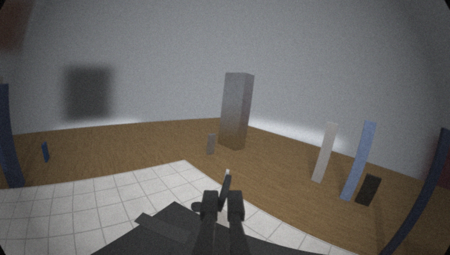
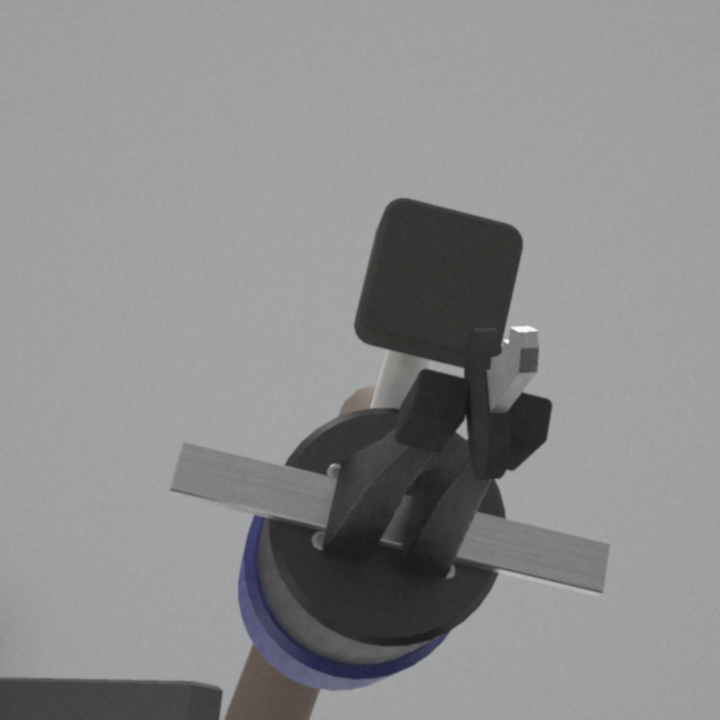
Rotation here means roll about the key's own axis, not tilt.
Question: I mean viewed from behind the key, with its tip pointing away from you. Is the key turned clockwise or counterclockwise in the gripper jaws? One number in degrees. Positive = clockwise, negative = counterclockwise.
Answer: 16
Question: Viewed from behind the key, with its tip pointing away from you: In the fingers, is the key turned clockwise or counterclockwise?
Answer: clockwise
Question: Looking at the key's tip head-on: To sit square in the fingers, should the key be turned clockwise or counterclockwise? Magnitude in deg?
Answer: 16° clockwise
